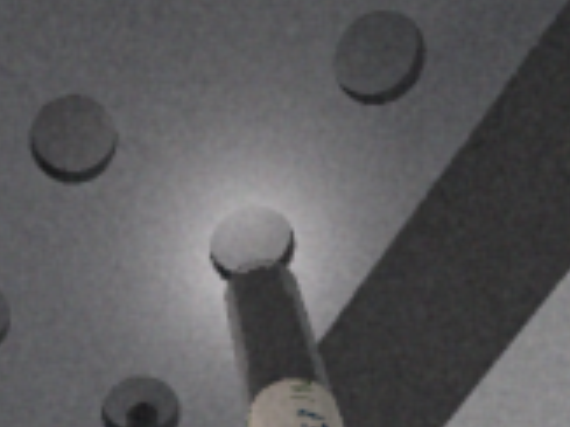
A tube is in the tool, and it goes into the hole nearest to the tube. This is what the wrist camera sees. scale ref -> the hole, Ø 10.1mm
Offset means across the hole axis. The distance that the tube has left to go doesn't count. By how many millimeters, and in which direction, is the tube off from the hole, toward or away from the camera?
0.7 mm away from the camera

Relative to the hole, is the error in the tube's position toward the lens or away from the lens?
Away from the lens
